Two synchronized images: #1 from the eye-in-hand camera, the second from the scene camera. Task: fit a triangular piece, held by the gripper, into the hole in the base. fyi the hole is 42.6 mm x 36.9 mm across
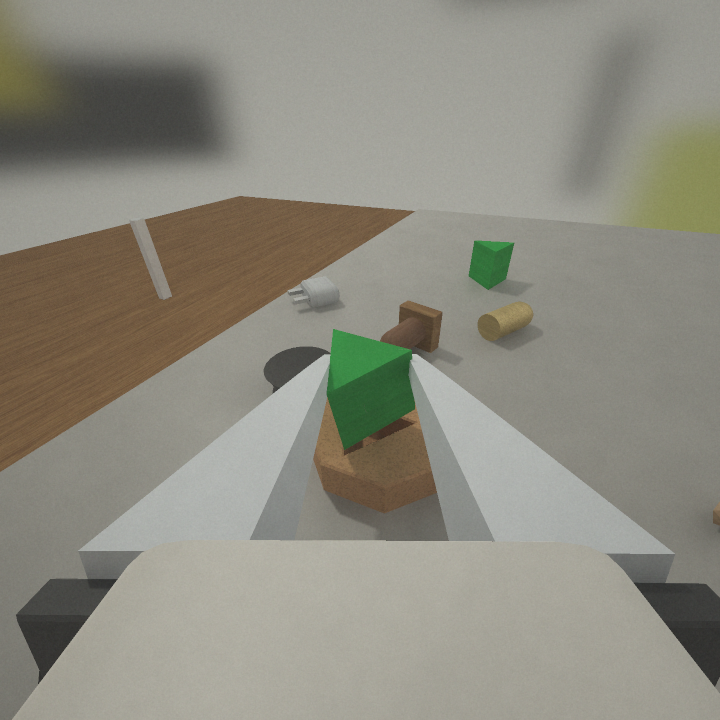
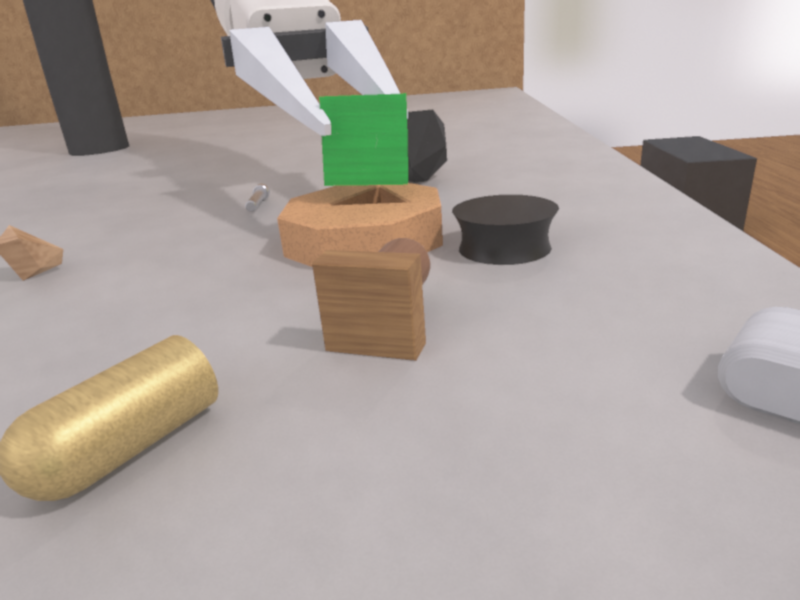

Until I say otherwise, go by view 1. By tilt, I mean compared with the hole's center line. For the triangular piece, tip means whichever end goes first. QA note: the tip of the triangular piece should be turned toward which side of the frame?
Left
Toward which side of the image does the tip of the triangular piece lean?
Right
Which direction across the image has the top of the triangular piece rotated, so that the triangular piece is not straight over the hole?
Left
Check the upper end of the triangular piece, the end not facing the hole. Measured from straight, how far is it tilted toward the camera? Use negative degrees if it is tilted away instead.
8°
